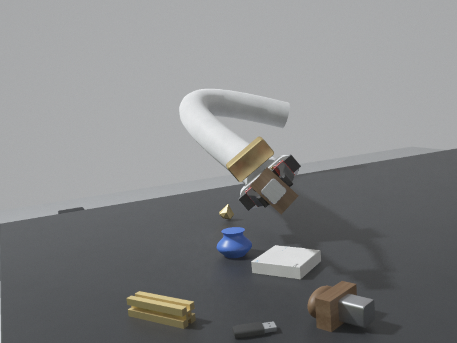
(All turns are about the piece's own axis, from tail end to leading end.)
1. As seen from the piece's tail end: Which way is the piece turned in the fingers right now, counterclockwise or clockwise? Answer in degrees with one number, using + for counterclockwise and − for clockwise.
-7
